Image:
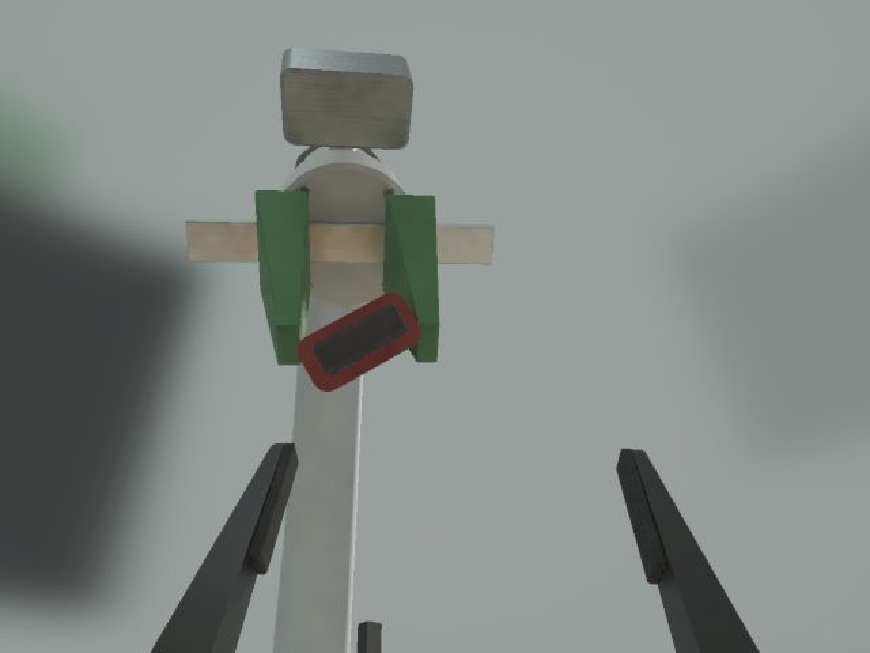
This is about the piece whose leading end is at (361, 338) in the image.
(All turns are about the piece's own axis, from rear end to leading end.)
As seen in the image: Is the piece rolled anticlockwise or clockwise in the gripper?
anticlockwise

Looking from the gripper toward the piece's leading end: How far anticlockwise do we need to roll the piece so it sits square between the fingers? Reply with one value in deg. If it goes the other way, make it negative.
28

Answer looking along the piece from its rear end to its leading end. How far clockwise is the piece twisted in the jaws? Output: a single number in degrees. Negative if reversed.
28
